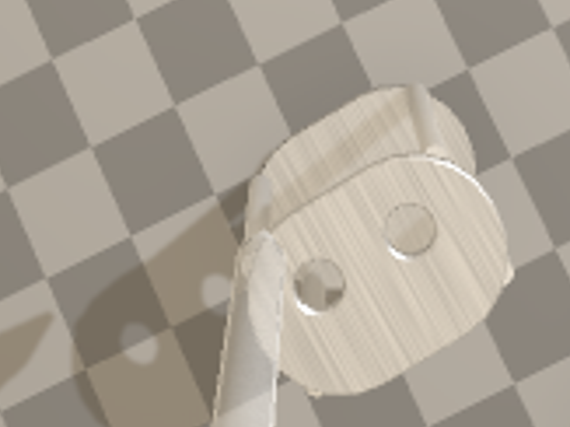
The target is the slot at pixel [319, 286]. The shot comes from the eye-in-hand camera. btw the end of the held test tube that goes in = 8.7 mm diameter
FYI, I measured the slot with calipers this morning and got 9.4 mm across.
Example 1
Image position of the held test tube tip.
[263, 235]
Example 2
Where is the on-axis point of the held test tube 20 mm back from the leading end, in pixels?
[256, 304]
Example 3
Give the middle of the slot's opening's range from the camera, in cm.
25.0 cm
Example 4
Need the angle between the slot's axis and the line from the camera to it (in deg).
26
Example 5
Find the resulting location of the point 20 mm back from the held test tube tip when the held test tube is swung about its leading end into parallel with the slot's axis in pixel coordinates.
[260, 291]
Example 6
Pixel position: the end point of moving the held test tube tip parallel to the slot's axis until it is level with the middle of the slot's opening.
[265, 216]
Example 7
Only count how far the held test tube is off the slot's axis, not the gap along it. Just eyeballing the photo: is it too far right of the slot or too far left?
It's too far left.
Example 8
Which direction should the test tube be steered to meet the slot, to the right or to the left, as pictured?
It should be steered to the right.
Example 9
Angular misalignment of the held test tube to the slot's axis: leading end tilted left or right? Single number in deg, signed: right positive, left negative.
2
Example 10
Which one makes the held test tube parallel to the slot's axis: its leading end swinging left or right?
left
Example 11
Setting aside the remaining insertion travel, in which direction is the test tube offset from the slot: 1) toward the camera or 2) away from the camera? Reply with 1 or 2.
1
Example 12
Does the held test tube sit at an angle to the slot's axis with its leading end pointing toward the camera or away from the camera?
toward
